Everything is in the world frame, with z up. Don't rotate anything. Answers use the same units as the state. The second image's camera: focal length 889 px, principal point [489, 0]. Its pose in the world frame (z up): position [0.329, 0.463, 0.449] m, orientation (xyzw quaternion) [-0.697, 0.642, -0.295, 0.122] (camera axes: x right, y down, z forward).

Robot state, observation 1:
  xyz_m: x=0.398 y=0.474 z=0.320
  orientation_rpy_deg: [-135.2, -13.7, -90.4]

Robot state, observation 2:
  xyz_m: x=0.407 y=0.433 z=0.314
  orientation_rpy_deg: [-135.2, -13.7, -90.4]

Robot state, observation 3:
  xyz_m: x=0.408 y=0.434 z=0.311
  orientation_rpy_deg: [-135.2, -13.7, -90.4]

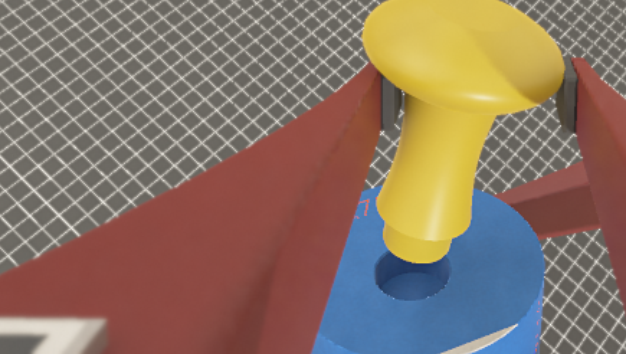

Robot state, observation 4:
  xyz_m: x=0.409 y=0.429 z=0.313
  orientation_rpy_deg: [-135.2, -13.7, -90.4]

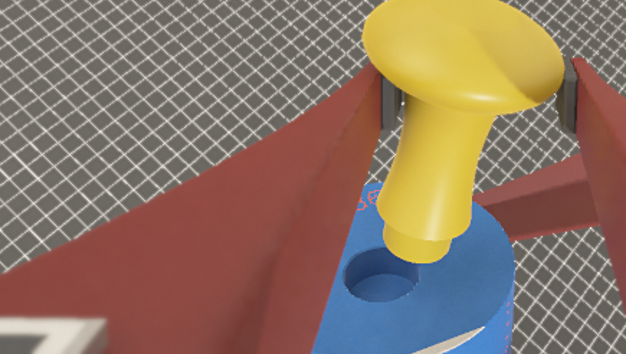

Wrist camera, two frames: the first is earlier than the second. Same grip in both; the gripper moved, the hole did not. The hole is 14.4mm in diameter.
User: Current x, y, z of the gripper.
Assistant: x=0.409 y=0.429 z=0.313
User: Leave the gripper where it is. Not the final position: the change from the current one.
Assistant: x=0.000 y=0.000 z=0.000
